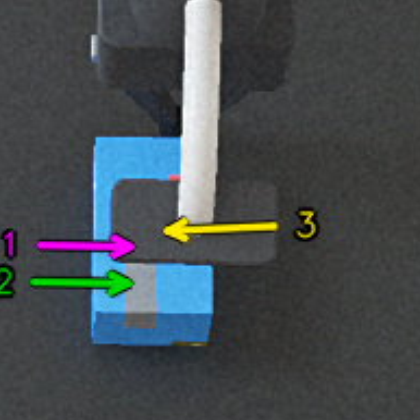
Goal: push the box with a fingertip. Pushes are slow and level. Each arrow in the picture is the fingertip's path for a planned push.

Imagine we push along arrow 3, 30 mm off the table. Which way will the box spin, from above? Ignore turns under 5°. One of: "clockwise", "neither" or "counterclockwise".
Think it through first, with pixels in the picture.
The push goes from (274, 226) to (167, 230).
In the picture, it goes mostly left.
The center of mass is at (150, 241). Projected to the push's height, it's at (152, 230).
The push's line passes through the center of mass.
Pushing left, through the center of mass, slides it with almost no turn.
Answer: neither
